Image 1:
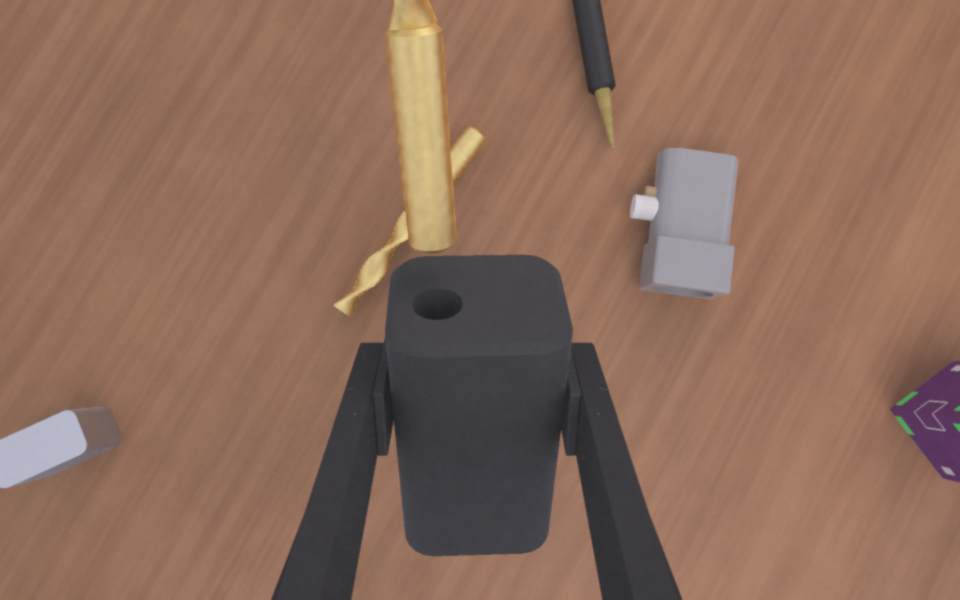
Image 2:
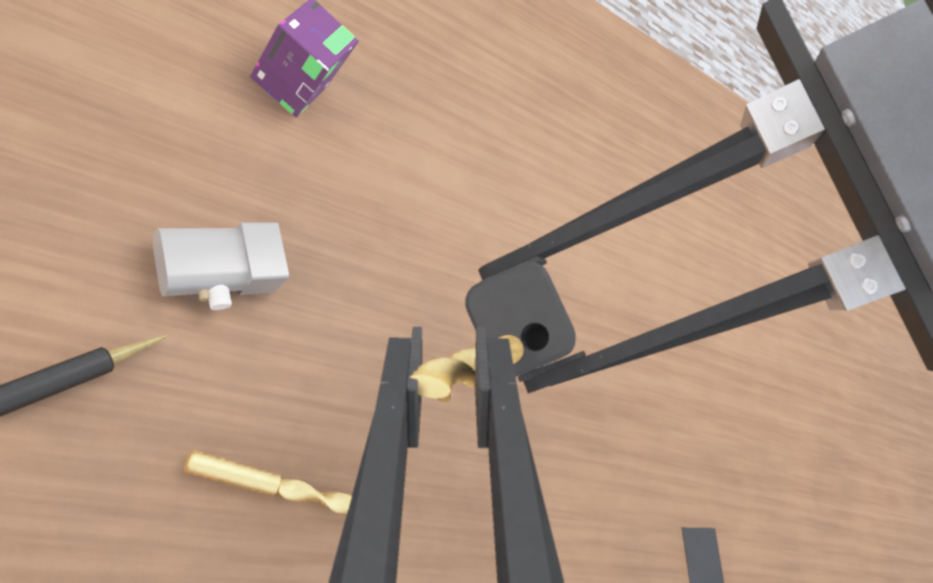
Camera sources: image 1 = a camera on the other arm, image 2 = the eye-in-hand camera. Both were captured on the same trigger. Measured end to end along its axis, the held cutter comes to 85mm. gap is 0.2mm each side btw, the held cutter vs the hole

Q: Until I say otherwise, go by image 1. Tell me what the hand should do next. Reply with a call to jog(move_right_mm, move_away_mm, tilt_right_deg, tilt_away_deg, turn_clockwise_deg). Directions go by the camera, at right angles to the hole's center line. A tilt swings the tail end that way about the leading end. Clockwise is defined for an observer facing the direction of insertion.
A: jog(0.4, -8.5, 3, -7, 0)
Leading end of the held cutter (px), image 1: (433, 244)
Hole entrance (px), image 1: (437, 303)
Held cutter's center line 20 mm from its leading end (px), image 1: (423, 138)
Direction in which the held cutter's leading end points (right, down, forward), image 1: [0.05, 0.86, 0.52]
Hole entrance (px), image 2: (534, 336)
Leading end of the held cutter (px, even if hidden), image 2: (509, 349)
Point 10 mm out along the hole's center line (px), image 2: (533, 335)
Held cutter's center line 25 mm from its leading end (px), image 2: (493, 356)
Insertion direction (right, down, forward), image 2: [0.16, 0.10, 0.98]
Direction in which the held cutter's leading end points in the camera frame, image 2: [0.25, 0.00, 0.97]
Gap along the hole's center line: 7.3 mm
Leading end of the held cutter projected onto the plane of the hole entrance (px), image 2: (511, 349)
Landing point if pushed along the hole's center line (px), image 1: (434, 276)

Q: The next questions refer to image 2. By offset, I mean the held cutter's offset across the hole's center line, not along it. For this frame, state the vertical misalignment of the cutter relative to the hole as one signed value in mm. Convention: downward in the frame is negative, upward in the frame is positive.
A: -4.1 mm

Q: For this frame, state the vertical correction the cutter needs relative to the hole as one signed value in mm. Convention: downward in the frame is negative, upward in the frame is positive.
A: +4.1 mm

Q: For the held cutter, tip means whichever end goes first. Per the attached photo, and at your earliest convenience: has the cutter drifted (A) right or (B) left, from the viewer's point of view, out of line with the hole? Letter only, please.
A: B

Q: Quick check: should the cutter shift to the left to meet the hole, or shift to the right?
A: It should shift to the right.

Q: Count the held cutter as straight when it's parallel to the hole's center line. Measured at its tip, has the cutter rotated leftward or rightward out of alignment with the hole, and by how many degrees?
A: Rightward, 5.0°

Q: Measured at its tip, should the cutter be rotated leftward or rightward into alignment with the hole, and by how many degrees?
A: Leftward, 5.0°
